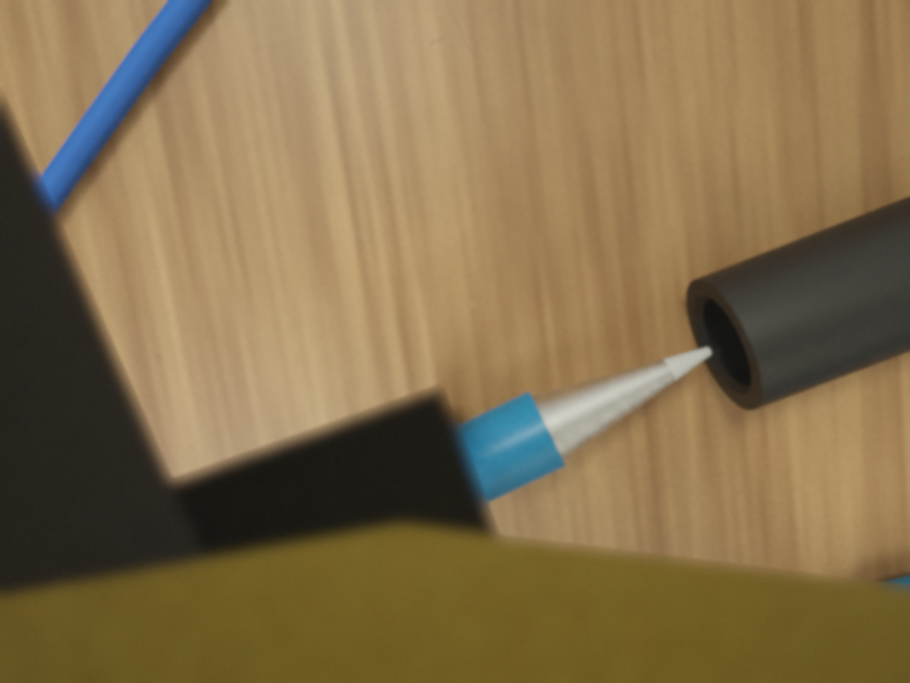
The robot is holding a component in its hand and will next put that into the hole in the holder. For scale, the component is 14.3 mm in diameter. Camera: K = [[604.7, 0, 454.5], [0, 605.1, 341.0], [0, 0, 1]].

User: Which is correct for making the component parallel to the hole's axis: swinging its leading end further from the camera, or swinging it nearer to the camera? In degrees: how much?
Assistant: Further, 1°
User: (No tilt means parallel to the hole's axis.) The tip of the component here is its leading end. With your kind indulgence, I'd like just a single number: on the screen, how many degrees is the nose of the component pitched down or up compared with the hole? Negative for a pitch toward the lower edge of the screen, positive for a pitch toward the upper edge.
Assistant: +5°
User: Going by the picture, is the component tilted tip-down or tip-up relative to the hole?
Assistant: tip-up
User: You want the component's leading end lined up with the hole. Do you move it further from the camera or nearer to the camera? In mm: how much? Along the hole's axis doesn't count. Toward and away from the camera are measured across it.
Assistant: Further, 0.9 mm
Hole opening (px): (720, 344)
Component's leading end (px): (709, 350)
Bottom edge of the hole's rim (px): (740, 388)
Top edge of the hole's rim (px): (701, 302)
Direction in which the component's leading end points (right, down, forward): [0.90, -0.44, -0.06]
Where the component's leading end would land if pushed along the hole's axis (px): (723, 345)
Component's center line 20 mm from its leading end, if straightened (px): (598, 392)
